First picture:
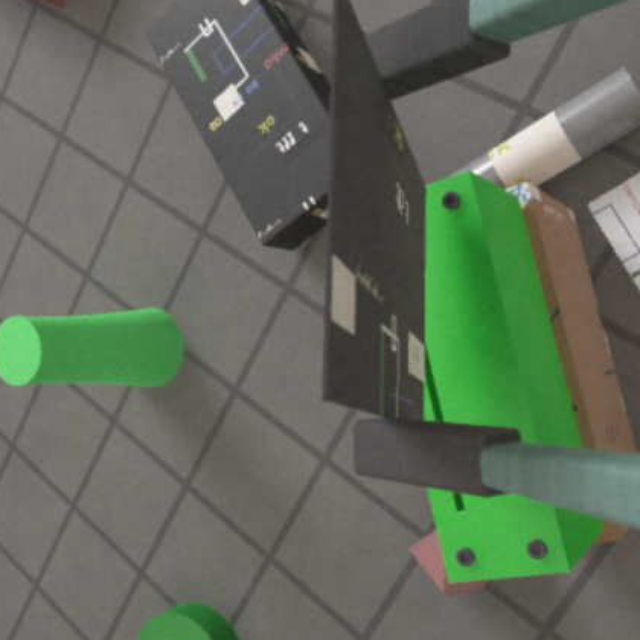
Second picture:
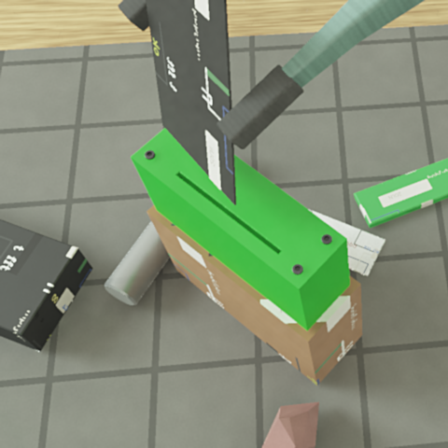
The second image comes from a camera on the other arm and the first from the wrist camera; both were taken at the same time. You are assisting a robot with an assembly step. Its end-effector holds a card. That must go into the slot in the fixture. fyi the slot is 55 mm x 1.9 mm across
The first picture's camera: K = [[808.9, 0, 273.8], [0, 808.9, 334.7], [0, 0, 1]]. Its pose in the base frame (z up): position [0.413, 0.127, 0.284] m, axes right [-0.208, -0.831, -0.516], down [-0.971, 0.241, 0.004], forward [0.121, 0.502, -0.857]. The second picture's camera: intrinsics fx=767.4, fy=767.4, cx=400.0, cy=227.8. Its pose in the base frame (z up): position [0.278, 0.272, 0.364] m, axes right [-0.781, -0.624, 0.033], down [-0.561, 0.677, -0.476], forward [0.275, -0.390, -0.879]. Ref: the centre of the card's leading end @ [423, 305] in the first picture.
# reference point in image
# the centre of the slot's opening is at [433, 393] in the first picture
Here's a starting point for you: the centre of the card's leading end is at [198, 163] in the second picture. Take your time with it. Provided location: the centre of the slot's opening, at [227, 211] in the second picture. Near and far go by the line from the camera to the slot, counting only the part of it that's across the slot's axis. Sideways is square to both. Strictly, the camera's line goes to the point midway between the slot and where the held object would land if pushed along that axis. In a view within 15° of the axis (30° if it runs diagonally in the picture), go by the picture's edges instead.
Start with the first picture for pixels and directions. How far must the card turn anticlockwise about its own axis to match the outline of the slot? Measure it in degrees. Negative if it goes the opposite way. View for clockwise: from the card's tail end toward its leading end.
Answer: 12
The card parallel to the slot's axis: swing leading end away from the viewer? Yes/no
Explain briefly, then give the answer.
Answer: Leading end at [423, 305]
50 mm back along its center line: [383, 251]
If it were straight, that would be at [317, 297]
The difference has a component of 63.5 px toward the viewer
At about 5.43 px/mm, that's 63.5 / 5.43 = 11.7 mm
Its tail end leans asin(11.7 / 50) = 14° that way, so its leading end points away from the viewer
Answer: no
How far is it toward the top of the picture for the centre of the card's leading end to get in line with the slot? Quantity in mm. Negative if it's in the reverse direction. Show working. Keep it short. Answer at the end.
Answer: Leading end at [423, 305], slot at [433, 393]
Gap along the axis ≈ 8.1 mm
Pushed straight in, it lands at [435, 306]
Its miss has a component of 86.7 px toward the top of the picture
Scale that way ≈ 4.32 px/mm
Offset = 86.7 / 4.32 = 20.1 mm
Answer: -20.1
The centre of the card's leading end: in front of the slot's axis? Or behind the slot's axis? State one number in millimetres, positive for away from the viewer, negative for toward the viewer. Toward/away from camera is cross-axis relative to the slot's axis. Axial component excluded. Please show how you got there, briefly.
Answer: The first picture: leading end at [423, 305], slot at [433, 393]
The second picture: leading end at [198, 163], slot at [227, 211]
Let g be the gap along the axis, d the offset away from the first picture's camera, and s the offset downward in the first picture
s ≈ -20.1 mm
In the first picture it looks -1.8 mm out along the axis: 0.35 g + 0.93 d + 0.14 s = -1.8
In the second picture it looks 20.9 mm out along the axis: 0.52 g - 0.28 d - 0.81 s = 20.9
Solving: g = 7.9 mm, d = -1.9 mm
Answer: -1.9
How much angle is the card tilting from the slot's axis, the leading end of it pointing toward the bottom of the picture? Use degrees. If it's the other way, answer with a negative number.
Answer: 8
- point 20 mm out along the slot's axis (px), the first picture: [400, 399]
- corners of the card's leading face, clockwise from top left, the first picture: [422, 194], [426, 194], [424, 421], [419, 421]
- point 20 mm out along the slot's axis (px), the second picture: [218, 184]
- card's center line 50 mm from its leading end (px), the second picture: [187, 54]
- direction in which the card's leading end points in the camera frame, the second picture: [-0.12, 0.68, 0.72]
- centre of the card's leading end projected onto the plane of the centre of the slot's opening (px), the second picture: [202, 175]
